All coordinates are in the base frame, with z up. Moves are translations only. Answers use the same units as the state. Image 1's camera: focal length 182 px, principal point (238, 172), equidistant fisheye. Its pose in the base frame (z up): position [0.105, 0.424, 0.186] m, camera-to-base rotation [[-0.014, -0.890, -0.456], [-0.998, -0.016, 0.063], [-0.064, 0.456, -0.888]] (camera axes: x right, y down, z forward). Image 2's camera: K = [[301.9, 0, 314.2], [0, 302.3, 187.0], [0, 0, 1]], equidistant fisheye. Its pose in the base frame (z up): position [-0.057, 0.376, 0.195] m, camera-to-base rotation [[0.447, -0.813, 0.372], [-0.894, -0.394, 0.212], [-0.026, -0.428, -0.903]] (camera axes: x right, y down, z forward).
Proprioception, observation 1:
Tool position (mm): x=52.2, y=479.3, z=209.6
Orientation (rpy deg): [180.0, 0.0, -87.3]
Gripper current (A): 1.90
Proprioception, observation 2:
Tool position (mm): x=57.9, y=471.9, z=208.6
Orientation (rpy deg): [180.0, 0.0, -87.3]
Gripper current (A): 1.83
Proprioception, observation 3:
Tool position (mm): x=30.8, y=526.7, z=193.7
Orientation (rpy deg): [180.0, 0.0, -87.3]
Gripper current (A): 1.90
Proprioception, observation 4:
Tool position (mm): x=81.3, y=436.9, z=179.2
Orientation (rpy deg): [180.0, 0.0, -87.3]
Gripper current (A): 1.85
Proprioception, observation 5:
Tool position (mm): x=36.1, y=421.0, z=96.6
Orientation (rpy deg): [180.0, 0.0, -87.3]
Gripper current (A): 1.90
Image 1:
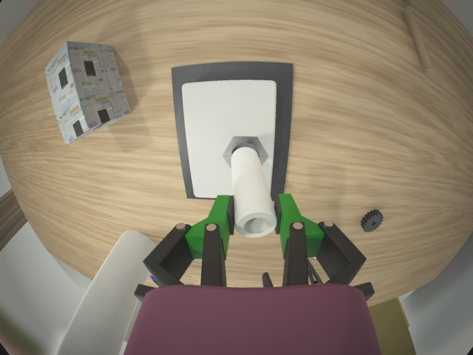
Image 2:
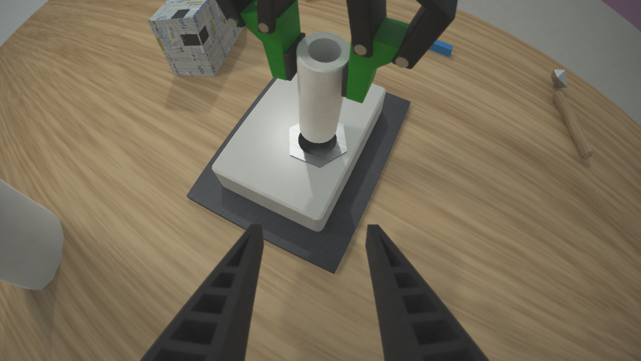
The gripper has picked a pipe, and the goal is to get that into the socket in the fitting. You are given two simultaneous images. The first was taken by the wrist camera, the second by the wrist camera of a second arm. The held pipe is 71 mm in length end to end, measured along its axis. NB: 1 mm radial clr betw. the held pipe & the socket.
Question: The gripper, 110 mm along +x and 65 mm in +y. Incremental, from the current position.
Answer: x=110.0, y=65.0, z=0.0
